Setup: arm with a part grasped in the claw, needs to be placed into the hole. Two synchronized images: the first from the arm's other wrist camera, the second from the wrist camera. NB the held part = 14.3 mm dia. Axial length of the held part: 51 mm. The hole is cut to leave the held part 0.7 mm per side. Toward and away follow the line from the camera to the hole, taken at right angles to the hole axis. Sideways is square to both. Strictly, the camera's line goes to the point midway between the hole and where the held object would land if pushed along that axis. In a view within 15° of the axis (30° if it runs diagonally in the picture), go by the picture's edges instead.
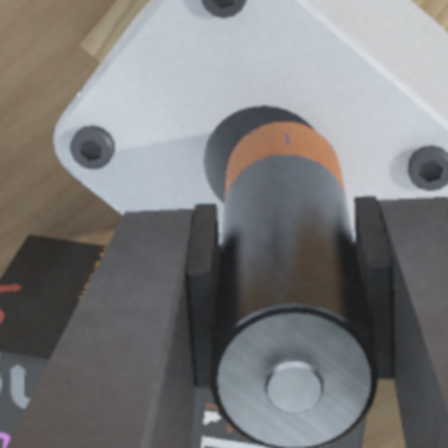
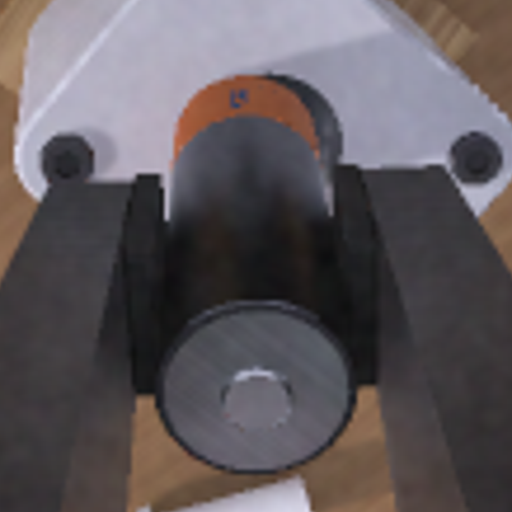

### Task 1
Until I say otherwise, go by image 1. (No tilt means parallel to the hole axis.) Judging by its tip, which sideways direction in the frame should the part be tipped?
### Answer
Right

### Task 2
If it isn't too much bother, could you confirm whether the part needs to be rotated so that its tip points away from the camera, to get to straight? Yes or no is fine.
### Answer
No

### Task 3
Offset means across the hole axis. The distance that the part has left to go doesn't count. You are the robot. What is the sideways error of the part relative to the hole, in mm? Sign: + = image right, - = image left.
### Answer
+3 mm

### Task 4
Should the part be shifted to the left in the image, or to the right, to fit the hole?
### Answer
It should be shifted to the left.
